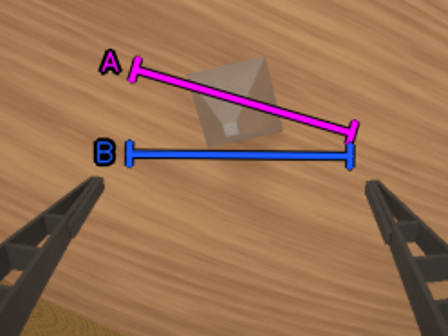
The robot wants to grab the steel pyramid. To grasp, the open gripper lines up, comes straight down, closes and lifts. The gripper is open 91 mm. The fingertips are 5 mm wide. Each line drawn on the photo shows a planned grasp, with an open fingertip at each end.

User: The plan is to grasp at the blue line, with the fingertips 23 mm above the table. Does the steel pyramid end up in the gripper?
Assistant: No.
